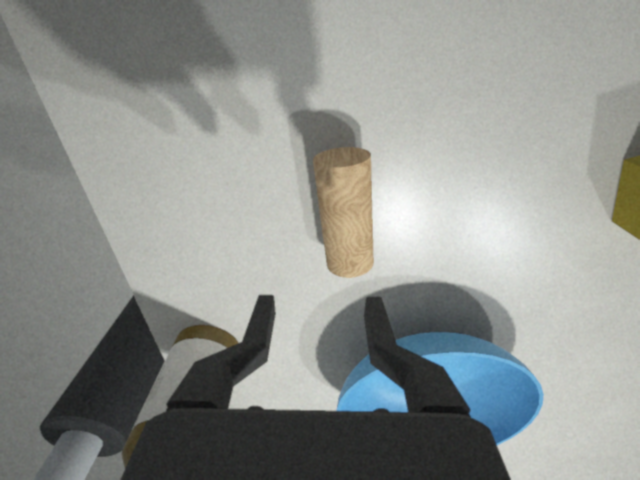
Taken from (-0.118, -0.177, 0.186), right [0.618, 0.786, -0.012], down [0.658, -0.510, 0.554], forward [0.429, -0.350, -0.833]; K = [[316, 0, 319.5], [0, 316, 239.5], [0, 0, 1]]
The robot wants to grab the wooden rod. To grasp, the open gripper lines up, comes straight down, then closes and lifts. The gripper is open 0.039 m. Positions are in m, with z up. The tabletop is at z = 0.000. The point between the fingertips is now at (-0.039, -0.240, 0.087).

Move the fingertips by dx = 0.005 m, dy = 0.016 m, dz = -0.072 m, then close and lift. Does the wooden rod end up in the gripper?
Yes.

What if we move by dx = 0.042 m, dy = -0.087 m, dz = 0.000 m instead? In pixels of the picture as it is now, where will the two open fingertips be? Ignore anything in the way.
(214, 410) and (280, 412)

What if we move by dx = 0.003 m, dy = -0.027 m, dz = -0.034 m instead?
(250, 285) and (320, 286)
